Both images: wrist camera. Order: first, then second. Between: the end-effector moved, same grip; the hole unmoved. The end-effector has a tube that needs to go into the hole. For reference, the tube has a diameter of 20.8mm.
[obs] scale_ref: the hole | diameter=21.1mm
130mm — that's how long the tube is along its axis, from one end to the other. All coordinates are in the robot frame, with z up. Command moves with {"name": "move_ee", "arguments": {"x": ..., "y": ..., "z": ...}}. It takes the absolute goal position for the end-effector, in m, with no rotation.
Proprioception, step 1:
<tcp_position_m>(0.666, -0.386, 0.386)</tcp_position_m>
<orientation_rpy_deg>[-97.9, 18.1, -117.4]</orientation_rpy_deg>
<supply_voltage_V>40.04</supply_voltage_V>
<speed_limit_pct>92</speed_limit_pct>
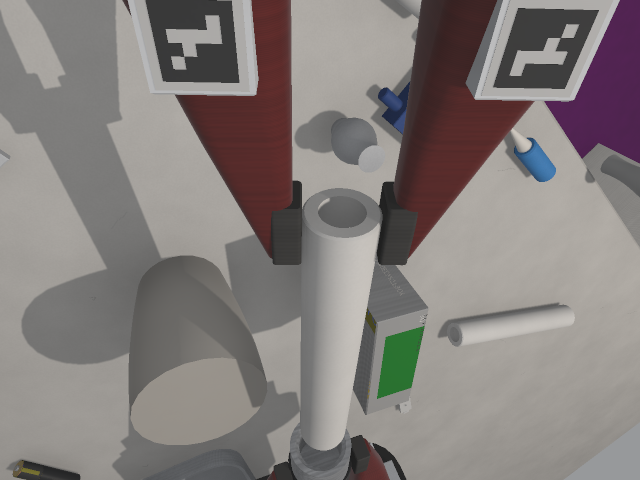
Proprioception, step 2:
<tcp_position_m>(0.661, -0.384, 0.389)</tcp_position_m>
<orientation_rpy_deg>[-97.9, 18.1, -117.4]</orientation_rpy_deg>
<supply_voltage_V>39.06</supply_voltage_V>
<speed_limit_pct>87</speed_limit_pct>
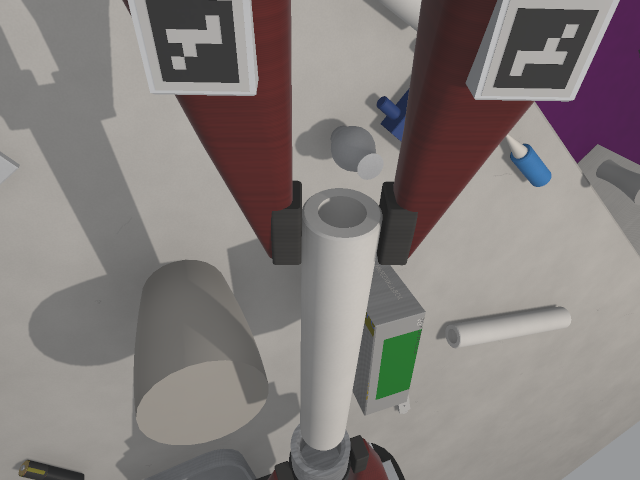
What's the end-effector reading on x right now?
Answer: 0.661 m
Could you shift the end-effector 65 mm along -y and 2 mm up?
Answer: {"name": "move_ee", "arguments": {"x": 0.661, "y": -0.449, "z": 0.391}}
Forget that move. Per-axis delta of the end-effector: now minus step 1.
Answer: (-0.005, 0.002, 0.003)
